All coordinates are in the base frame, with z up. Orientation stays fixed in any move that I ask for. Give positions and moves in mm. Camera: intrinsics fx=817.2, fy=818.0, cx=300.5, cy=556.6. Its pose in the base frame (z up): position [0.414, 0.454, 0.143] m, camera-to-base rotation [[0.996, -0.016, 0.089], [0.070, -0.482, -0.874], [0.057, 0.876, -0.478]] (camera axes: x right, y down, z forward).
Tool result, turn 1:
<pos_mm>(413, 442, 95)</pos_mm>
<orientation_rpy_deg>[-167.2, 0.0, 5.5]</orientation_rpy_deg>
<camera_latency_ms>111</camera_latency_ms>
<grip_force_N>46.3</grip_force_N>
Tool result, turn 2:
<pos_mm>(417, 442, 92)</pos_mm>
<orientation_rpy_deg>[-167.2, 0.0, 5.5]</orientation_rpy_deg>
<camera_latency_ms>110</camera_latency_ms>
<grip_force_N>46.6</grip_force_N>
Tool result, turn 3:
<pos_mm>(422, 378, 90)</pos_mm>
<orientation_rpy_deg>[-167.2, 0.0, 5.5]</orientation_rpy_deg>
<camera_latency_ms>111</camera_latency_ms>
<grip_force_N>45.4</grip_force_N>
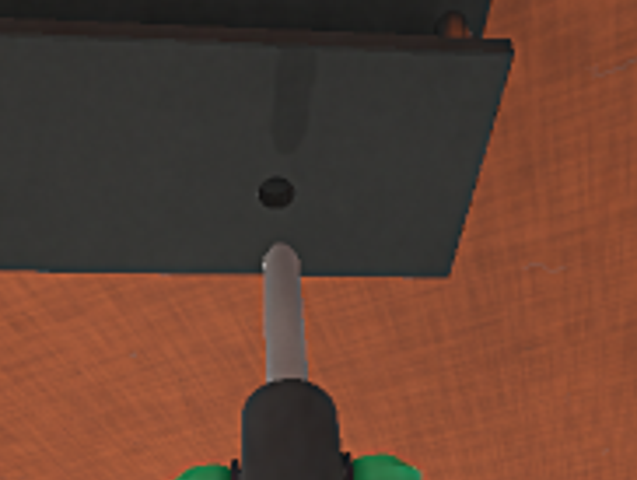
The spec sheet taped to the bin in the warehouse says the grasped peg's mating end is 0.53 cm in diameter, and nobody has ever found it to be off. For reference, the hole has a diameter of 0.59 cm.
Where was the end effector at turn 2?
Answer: (417, 442, 92)
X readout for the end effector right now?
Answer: 422 mm
